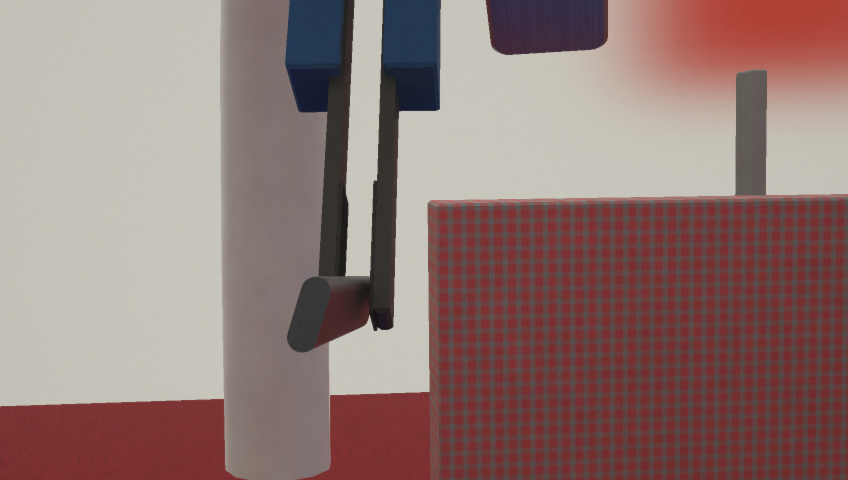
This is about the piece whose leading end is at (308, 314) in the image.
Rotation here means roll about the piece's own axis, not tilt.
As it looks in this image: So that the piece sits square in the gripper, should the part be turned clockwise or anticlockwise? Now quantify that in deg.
17° anticlockwise
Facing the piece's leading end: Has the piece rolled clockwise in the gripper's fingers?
Yes
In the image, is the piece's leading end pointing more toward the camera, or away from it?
Toward
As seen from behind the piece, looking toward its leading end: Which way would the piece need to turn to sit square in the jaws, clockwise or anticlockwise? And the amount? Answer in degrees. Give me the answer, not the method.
17° clockwise
